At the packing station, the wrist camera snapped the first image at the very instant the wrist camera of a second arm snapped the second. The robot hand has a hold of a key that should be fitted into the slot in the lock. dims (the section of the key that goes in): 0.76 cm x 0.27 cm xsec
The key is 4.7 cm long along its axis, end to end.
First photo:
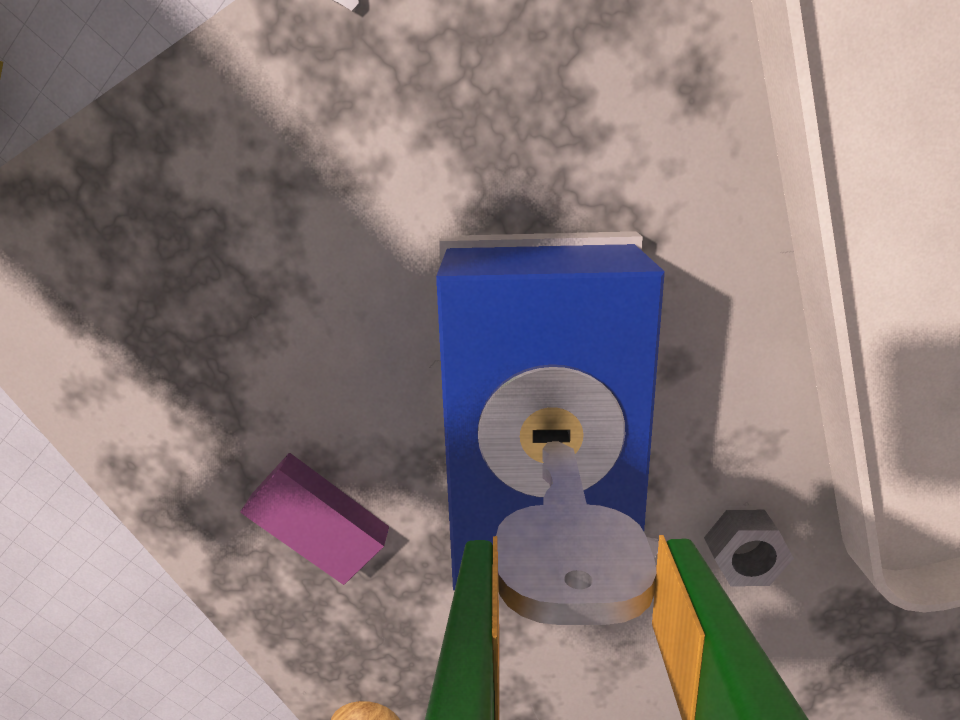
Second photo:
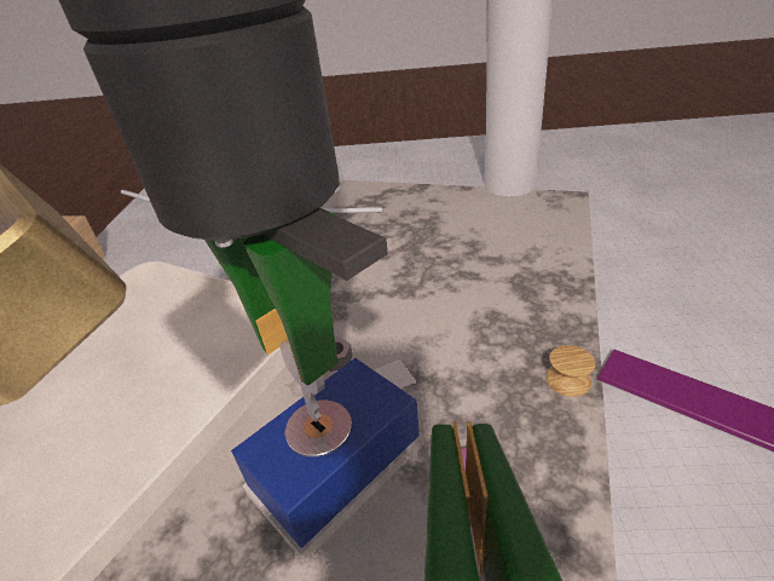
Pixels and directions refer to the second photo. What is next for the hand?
It's lined up and straight, so guide it straight in.

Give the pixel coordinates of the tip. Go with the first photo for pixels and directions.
(553, 447)

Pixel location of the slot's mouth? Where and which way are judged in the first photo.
(551, 436)

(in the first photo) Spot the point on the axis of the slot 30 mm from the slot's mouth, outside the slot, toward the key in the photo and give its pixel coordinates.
(565, 519)

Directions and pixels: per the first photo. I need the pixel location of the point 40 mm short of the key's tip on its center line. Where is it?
(576, 580)

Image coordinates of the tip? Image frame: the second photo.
(316, 419)

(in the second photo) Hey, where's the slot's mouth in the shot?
(318, 425)

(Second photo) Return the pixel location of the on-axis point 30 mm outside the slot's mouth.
(306, 382)

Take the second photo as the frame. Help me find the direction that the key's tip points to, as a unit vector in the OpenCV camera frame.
[0.08, 0.80, 0.60]

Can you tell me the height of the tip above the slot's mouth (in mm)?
5 mm

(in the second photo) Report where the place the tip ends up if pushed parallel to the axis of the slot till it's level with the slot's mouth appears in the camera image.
(318, 425)

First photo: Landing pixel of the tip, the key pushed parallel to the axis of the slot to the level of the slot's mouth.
(551, 436)

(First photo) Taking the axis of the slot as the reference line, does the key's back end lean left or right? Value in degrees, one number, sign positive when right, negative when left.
0
